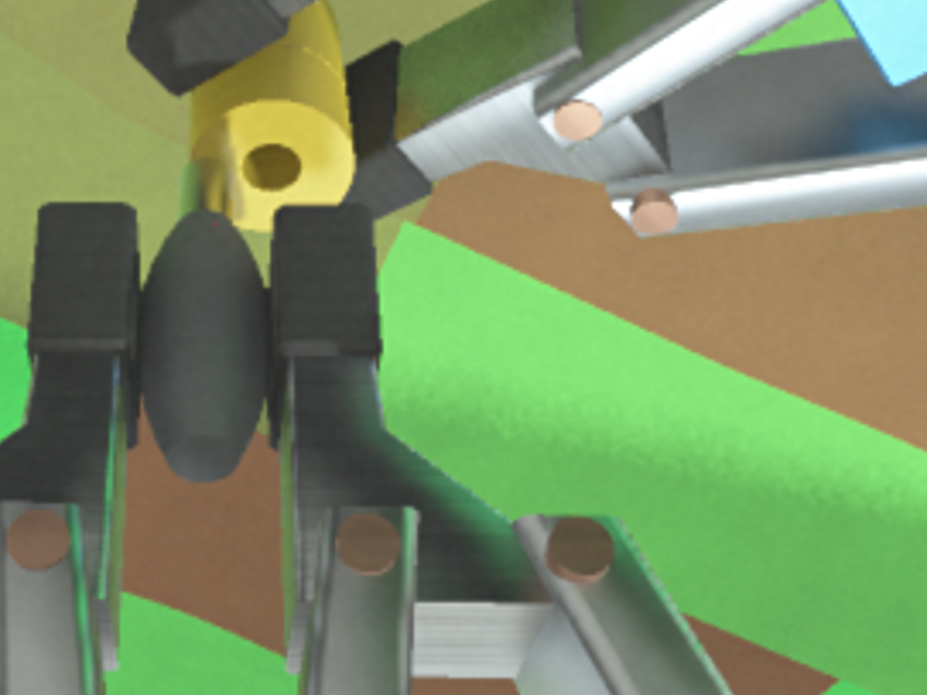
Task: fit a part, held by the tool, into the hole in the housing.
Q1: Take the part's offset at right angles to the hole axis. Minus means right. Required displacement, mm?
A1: -6.5 mm
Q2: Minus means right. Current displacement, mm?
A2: 6.5 mm
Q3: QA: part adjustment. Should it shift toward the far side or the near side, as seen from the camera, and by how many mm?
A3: Near side, 0.7 mm
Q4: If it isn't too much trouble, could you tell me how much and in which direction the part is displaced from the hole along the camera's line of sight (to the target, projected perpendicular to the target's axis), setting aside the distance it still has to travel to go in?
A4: 0.7 mm away from the camera
